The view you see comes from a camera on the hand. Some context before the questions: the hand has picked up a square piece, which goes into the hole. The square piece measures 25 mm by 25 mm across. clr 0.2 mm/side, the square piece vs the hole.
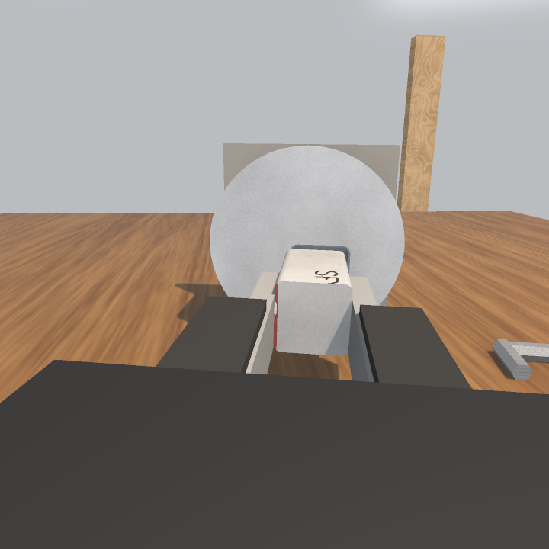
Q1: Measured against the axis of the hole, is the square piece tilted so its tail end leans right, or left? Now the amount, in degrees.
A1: 0 deg

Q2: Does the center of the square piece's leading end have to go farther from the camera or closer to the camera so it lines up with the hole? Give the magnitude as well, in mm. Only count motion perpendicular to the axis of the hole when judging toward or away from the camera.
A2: 1.6 mm farther

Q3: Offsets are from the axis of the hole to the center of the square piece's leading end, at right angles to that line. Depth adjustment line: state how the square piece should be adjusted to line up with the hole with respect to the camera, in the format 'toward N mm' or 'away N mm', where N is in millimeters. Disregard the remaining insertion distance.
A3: away 1.6 mm
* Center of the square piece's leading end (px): (314, 278)
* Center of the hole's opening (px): (318, 274)
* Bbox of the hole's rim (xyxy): [290, 246, 348, 301]
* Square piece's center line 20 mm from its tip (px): (313, 292)
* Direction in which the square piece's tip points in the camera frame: [0.09, -0.27, 0.96]
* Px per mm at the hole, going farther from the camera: 2.1
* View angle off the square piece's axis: 16 deg
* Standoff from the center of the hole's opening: 11.5 mm
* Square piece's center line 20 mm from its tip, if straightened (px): (313, 292)
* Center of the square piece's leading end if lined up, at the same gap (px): (318, 281)
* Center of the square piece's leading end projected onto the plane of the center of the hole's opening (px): (314, 271)
